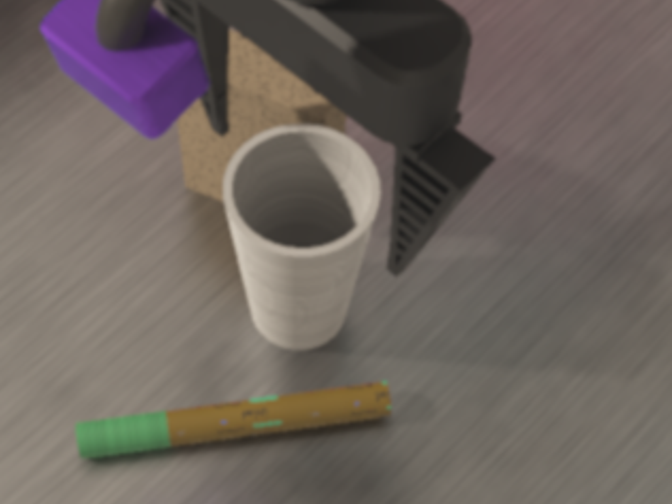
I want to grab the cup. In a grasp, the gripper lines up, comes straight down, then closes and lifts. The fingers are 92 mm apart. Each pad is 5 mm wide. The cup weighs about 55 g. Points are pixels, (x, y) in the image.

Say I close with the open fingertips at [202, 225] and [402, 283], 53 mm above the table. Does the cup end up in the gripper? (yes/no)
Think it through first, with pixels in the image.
Way in: clear.
The fingers overlap it by 46 mm from their tips.
Width at the pads: 60 mm
Once gripped, the pads press on it head-on.
Weight: about 55 g
Center of mass: [300, 254], 3 mm horizontally from the middle of where it's gripped
The pads can hold that.
Answer: yes
